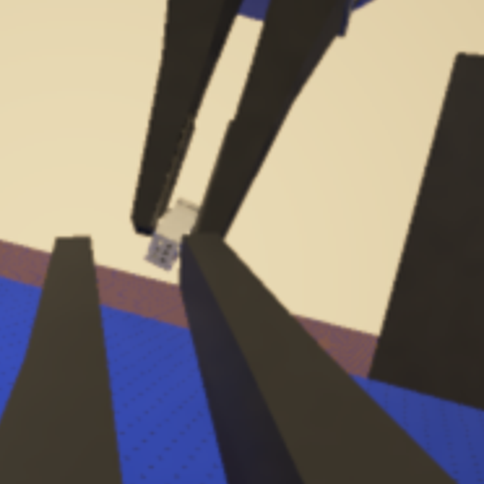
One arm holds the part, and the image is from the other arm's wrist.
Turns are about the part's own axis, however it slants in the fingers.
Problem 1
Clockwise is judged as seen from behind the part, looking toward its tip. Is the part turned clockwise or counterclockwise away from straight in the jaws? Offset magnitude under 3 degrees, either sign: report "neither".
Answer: counterclockwise
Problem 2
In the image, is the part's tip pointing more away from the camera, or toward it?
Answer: toward
